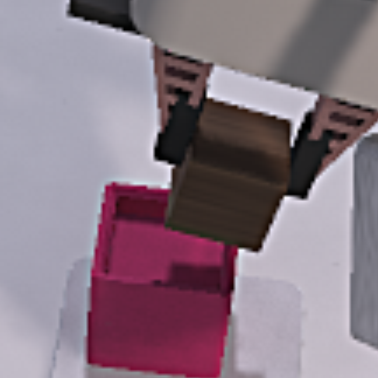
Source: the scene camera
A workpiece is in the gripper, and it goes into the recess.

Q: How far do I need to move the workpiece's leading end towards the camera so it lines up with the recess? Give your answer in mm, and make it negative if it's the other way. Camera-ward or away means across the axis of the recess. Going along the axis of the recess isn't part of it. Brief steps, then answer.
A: Bottom at (214, 209), recess at (168, 236)
Gap along the axis ≈ 17.0 mm
Pushed straight in, it lands at (209, 246)
Its miss has a component of 3.9 px towards the camera
Scale that way ≈ 2.04 px/mm
Offset = 3.9 / 2.04 = 1.9 mm
Answer: -1.9
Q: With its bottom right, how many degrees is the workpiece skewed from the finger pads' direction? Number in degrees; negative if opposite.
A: 0
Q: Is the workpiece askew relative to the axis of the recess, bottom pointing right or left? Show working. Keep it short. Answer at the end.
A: Bottom at (214, 209)
30 mm back along its center line: (241, 143)
If it were straight, that would be at (224, 140)
The difference has a component of 16.9 px right
At about 3.12 px/mm, that's 16.9 / 3.12 = 5.4 mm
Its rear end leans asin(5.4 / 30) = 10° that way, so its bottom points left
Answer: Left
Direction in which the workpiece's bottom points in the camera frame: [-0.26, 0.59, 0.76]
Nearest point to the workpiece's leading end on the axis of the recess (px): (172, 199)
